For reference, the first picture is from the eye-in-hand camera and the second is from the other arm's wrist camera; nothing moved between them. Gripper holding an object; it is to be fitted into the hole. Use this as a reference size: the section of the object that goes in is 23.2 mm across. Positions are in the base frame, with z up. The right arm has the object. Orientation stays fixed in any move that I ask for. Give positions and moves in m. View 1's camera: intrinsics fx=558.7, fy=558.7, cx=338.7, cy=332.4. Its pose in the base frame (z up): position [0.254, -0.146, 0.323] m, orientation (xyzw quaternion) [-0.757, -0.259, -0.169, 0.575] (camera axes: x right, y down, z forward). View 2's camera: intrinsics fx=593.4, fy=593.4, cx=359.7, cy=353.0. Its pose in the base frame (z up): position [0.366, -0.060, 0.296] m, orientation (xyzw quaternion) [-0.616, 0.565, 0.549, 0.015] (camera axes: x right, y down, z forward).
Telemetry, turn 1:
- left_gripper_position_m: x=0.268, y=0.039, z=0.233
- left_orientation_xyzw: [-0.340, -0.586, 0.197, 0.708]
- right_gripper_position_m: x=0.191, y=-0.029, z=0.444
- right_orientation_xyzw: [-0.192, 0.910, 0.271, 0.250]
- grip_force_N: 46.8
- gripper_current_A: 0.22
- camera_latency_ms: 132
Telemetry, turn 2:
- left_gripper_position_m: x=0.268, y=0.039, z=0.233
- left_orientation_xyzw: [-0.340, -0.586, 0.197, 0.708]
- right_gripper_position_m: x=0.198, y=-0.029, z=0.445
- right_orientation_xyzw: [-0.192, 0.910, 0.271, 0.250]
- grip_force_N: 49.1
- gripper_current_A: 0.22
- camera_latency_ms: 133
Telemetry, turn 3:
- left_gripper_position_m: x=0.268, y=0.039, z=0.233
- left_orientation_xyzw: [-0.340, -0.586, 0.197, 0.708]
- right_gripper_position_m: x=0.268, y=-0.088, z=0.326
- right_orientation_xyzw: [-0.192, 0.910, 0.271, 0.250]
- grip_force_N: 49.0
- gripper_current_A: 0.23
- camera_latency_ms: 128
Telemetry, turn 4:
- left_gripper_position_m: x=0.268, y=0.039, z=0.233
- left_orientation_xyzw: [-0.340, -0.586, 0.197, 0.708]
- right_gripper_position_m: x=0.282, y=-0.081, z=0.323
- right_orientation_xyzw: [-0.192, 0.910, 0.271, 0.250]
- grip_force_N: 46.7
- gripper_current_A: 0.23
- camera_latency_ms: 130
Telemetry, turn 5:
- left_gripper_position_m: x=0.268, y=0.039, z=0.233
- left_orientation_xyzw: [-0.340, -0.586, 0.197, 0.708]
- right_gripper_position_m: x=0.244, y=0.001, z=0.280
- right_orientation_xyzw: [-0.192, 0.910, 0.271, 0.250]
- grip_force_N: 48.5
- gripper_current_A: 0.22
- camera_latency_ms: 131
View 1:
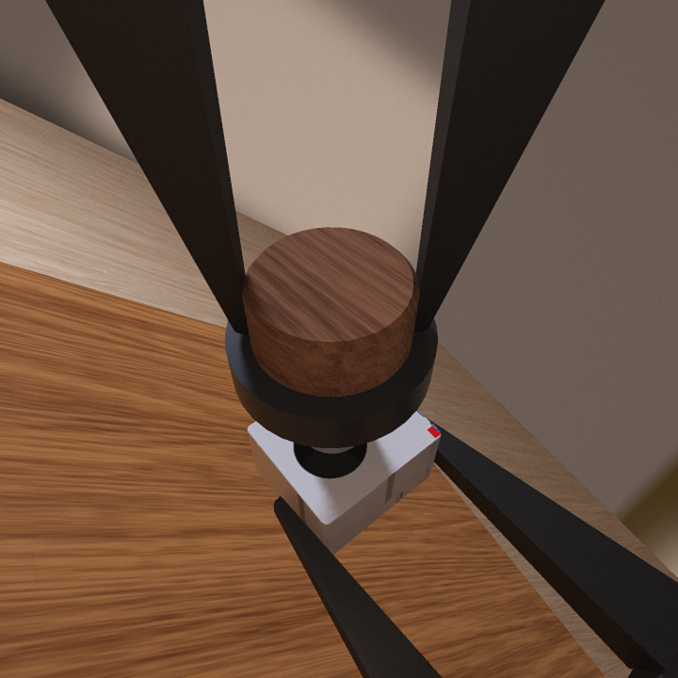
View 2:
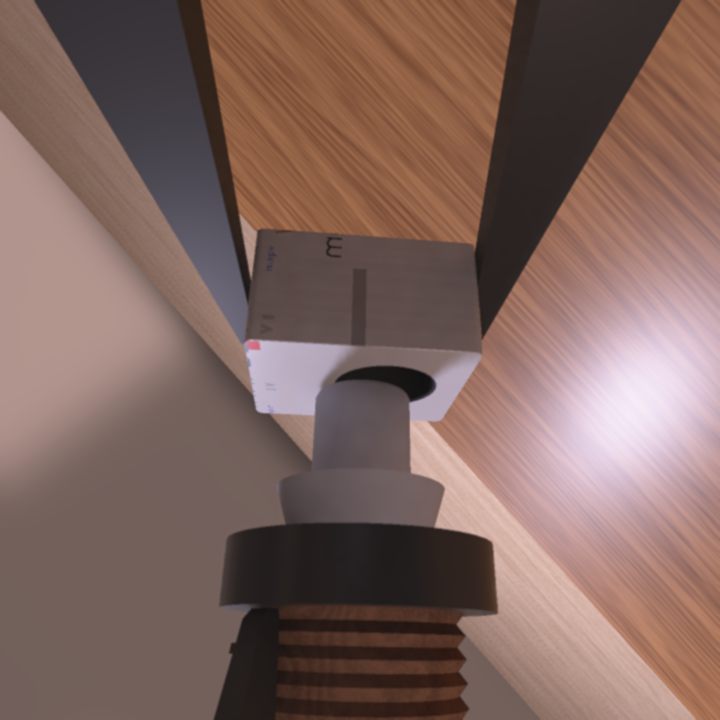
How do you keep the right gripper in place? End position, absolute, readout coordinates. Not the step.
x=0.244, y=0.001, z=0.280

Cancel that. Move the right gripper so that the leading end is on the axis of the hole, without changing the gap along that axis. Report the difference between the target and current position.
x=0.003, y=-0.006, z=-0.003

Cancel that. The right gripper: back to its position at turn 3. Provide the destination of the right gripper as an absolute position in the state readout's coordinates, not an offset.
x=0.268, y=-0.088, z=0.326

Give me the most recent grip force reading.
48.5 N
